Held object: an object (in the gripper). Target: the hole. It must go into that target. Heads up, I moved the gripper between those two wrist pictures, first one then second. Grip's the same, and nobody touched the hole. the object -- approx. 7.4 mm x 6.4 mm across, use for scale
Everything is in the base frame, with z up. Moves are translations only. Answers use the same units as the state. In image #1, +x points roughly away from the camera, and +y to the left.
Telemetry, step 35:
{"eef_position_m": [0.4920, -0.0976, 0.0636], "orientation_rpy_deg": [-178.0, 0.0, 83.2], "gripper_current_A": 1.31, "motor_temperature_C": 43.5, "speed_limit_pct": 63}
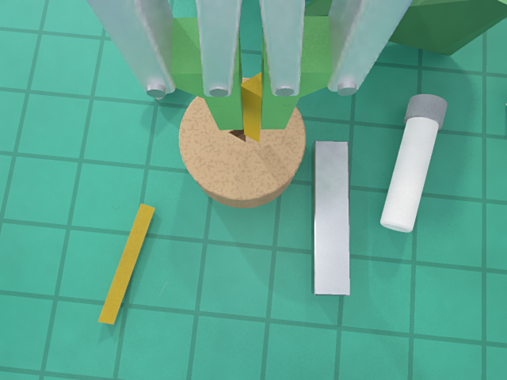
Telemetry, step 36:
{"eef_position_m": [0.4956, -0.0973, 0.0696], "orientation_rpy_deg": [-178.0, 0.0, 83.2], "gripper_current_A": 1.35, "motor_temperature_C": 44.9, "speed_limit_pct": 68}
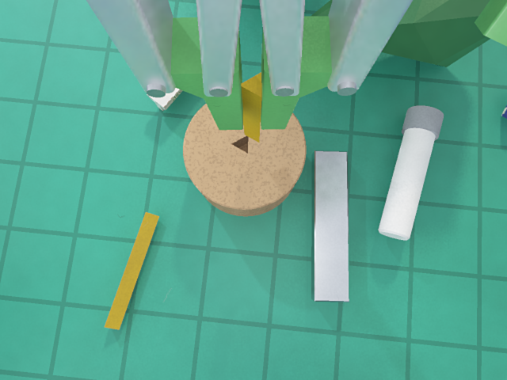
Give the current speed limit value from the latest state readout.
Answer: 68%
